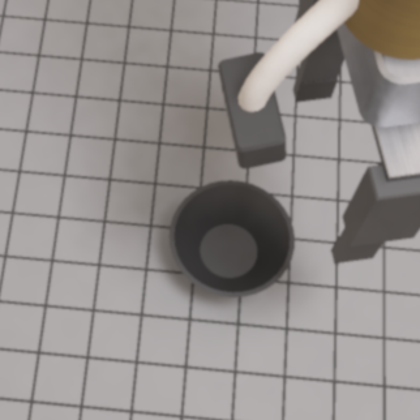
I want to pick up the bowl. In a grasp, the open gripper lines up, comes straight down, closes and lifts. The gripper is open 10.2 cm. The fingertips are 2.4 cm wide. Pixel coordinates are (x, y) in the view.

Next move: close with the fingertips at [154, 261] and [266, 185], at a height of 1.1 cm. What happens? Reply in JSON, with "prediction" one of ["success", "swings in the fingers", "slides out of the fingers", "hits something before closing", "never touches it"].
{"prediction": "success"}
